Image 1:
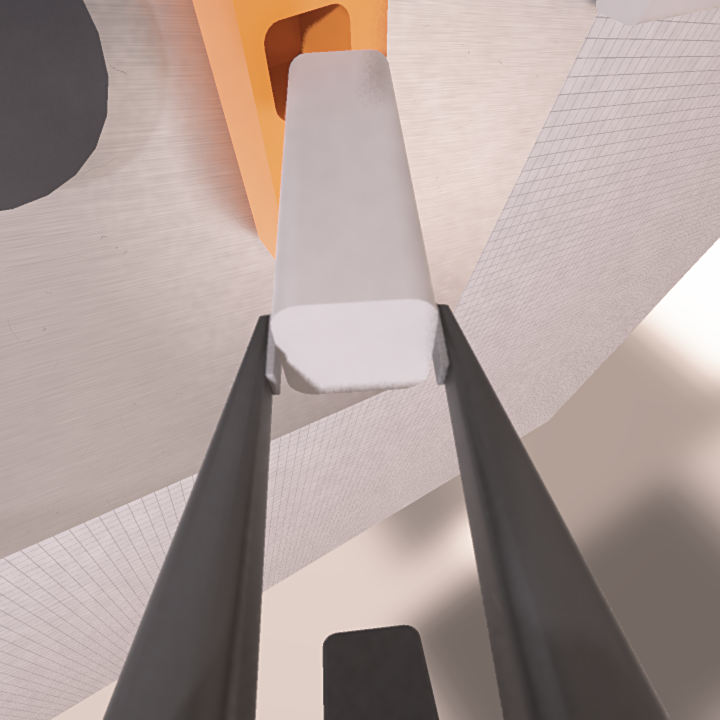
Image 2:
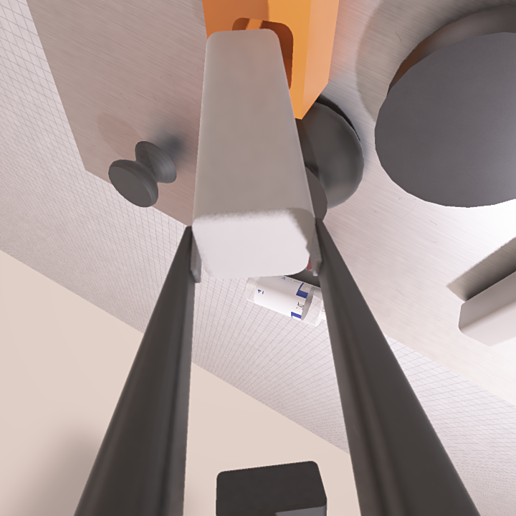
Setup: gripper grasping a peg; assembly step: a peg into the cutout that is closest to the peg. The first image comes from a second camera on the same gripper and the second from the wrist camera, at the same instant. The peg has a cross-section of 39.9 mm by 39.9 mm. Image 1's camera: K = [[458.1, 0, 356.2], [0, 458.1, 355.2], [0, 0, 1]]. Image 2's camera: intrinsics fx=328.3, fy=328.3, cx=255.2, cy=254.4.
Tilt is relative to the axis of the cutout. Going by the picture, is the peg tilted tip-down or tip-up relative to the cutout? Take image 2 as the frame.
tip-up
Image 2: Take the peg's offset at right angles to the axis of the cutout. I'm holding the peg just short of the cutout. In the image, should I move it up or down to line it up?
down
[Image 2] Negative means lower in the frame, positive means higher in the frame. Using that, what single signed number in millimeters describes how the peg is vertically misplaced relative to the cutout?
+2.3 mm
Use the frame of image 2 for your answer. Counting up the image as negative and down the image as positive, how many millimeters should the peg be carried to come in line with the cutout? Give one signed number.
+2.3 mm
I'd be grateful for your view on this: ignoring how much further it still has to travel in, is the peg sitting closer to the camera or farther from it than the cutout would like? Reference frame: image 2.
closer
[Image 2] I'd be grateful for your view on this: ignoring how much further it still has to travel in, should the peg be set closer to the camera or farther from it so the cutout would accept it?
farther
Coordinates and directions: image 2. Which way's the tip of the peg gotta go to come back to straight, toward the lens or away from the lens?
Toward
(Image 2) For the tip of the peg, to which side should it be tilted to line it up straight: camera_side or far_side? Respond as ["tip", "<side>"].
["tip", "camera_side"]
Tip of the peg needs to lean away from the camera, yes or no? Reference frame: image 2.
No
